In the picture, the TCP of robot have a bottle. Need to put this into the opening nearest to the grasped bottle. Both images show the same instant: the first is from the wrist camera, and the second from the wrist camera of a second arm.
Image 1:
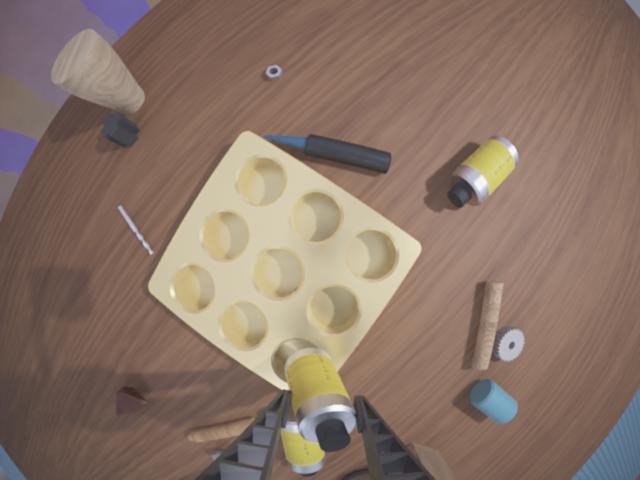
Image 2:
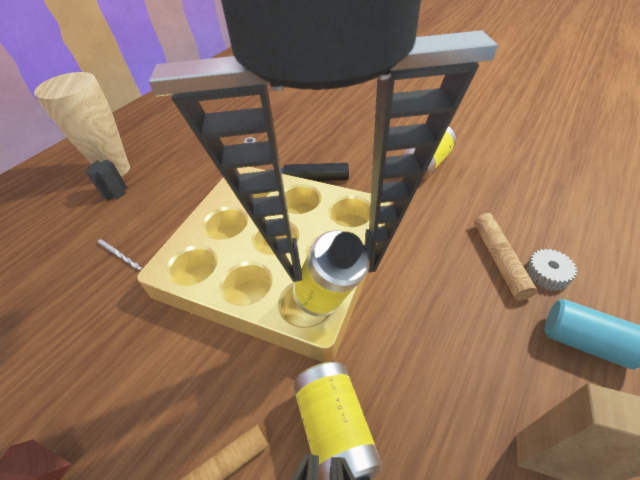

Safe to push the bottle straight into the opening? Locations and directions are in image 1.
Not yet. Swing the bottle's rear end 16.4° left and 12.7° toward the camera, pivoting on its leading end. Move the bottle 8.3 mm left and 2.4 mm away from the camera. Then slide it straight in.
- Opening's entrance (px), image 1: (297, 362)
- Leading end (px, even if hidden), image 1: (308, 365)
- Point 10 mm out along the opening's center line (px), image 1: (295, 368)
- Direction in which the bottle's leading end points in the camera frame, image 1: [-0.23, -0.24, 0.94]
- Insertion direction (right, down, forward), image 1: [0.01, 0.02, 1.00]
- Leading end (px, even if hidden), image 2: (316, 293)
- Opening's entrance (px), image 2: (305, 302)
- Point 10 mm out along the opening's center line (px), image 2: (304, 294)
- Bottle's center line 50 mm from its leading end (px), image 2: (336, 263)
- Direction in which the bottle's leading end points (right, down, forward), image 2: [-0.24, 0.47, 0.85]
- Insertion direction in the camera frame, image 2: [0.05, 0.66, 0.75]
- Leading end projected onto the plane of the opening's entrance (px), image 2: (317, 298)
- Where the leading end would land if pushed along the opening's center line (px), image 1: (308, 361)
